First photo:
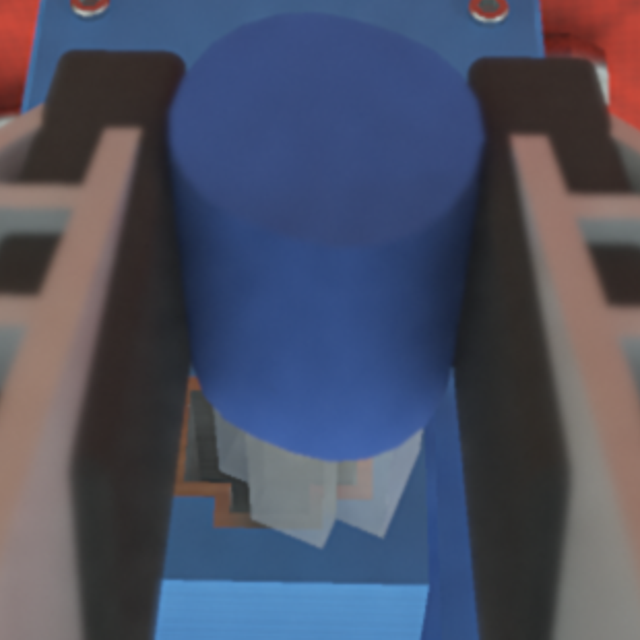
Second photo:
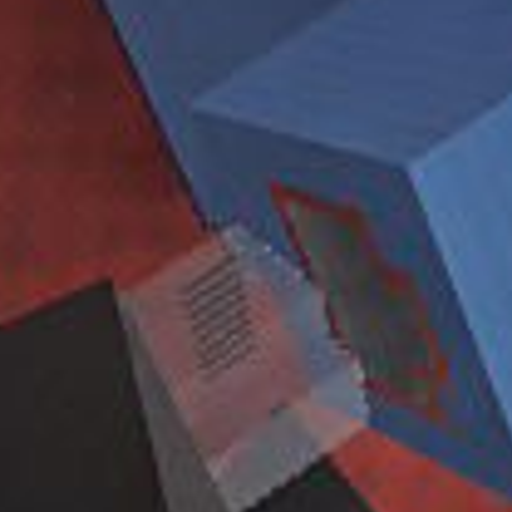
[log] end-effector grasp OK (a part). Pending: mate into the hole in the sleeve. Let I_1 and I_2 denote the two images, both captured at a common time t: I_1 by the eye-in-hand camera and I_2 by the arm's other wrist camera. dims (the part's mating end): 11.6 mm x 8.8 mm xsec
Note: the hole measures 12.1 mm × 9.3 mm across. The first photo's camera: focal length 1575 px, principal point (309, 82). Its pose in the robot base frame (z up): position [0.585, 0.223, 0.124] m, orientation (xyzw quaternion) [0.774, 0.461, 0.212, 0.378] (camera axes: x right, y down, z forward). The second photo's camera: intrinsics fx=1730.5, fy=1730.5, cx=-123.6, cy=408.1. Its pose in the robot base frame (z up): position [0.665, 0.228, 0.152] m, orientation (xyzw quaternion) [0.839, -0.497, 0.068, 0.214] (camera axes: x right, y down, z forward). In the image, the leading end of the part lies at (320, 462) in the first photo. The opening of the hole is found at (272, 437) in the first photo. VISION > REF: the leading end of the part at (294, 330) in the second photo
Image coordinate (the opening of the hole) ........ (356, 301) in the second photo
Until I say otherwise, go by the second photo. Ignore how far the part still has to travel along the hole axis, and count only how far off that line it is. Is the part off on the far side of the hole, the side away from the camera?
No
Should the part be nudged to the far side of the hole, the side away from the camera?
Yes
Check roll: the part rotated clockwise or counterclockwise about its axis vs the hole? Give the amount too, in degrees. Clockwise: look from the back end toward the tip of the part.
Clockwise, 22 degrees
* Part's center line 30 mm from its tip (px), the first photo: (324, 208)
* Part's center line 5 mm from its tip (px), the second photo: (215, 384)
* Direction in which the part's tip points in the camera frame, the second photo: [0.83, -0.55, 0.12]
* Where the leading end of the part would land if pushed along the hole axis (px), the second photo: (384, 268)
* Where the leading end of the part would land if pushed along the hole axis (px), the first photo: (319, 498)
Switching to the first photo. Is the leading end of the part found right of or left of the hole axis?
Right
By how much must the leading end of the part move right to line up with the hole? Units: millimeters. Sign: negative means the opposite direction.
-3.3
